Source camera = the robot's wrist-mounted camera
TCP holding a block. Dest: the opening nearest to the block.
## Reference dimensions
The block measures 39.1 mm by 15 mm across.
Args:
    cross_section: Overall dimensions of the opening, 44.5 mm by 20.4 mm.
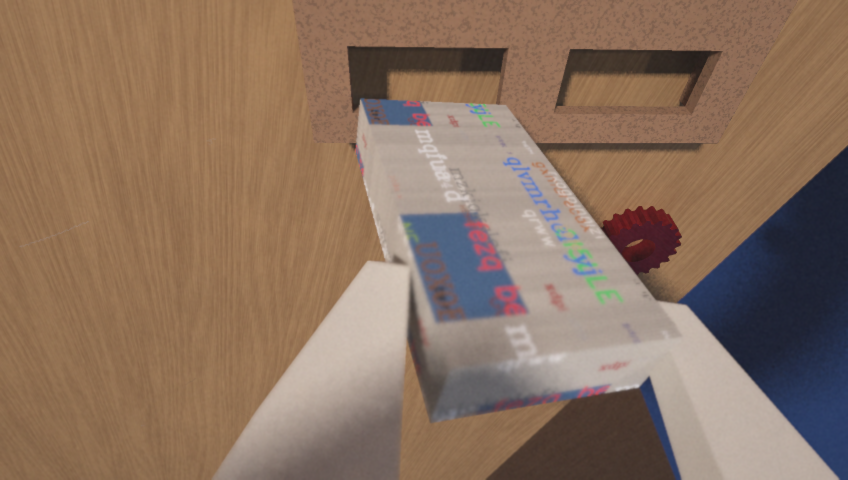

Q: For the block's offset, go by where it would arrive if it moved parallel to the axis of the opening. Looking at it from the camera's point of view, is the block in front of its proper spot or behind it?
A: behind
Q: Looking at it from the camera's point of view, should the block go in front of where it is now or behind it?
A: front
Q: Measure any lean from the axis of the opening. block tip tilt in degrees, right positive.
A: -11.7
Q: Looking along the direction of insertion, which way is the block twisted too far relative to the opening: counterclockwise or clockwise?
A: clockwise
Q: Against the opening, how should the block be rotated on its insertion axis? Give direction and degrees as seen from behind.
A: Anticlockwise 8.5°
